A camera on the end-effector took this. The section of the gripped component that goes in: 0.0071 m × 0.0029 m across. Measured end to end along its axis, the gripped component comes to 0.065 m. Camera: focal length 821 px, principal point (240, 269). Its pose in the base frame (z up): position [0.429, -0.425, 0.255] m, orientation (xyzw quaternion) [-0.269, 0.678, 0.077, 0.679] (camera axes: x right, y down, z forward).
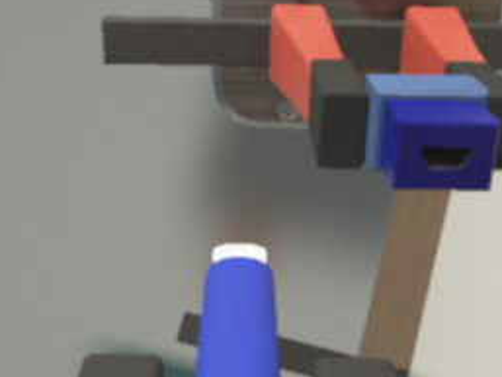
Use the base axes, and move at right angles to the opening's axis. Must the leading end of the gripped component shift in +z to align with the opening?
no
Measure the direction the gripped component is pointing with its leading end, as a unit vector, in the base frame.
[1.00, 0.06, 0.05]
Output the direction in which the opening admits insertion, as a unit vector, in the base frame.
[1.00, 0.06, 0.05]
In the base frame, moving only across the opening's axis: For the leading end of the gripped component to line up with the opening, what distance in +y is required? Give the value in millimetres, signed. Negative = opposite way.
-19.6
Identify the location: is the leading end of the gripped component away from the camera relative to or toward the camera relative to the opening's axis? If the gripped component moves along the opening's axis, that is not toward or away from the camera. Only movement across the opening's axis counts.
away
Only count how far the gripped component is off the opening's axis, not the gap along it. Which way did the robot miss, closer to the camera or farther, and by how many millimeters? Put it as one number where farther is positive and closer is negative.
+3.0 mm
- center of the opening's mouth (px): (445, 157)
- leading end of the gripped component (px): (239, 250)
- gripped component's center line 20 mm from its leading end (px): (238, 318)
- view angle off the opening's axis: 22°
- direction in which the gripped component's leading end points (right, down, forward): [0.01, -0.43, 0.90]
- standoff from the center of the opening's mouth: 3.9 mm
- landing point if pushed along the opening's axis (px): (240, 239)
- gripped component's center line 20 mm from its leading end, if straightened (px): (238, 318)
